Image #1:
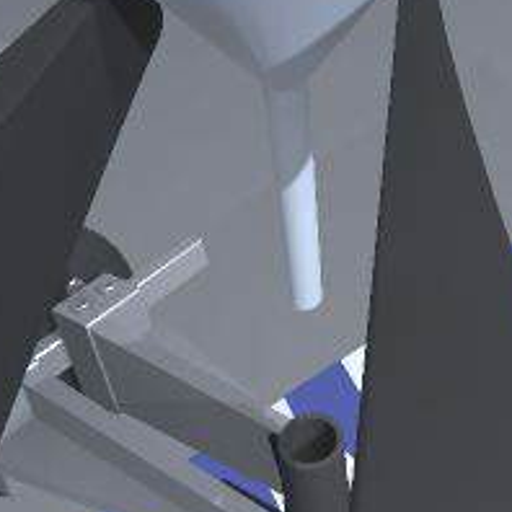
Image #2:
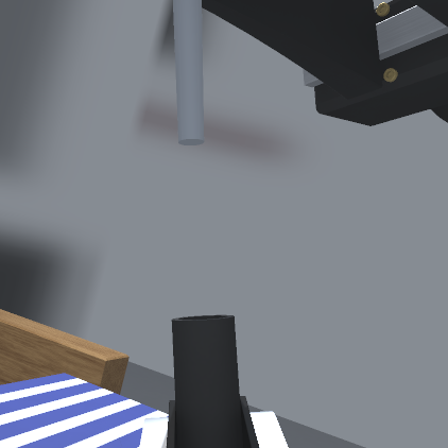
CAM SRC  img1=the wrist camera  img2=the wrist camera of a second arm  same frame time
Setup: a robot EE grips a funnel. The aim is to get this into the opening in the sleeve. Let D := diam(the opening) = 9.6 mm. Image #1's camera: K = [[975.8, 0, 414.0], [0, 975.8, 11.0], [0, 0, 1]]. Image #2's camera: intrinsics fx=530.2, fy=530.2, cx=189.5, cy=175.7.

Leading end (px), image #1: (305, 297)
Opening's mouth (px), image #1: (311, 440)
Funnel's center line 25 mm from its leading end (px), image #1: (294, 179)
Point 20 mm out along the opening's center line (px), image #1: (304, 362)
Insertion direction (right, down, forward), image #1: [0.00, 0.88, 0.47]
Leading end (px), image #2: (191, 142)
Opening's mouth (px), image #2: (202, 317)
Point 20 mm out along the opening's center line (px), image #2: (197, 215)
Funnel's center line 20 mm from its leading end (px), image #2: (188, 53)
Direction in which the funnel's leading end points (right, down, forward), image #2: [0.03, 0.98, -0.20]
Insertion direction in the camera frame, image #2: [0.05, 0.98, -0.19]
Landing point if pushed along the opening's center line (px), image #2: (201, 317)
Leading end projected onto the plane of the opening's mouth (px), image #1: (316, 442)

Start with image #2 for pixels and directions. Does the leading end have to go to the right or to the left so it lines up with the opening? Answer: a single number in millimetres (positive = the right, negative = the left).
0.3

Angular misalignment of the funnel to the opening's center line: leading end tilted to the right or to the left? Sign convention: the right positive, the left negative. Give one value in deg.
-2

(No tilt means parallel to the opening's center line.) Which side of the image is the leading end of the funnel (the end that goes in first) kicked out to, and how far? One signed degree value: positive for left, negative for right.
2°

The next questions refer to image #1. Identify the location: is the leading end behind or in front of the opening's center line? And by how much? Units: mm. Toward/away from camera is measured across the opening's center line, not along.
0.6 mm in front
